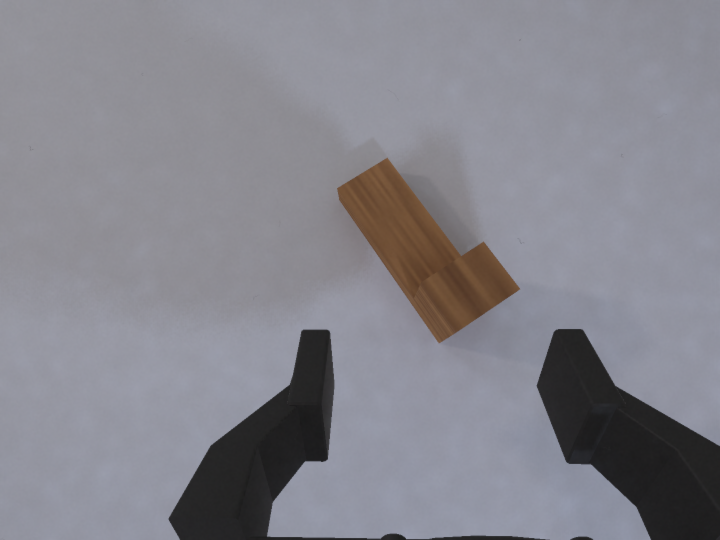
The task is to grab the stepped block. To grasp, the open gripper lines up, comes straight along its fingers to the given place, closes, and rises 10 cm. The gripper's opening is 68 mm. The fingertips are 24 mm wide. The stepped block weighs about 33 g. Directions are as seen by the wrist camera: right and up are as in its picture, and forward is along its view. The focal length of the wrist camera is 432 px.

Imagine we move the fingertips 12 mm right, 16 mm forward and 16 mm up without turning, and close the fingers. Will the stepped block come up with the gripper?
No.

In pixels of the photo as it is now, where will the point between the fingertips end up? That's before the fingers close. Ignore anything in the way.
(461, 305)

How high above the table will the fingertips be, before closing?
47 mm
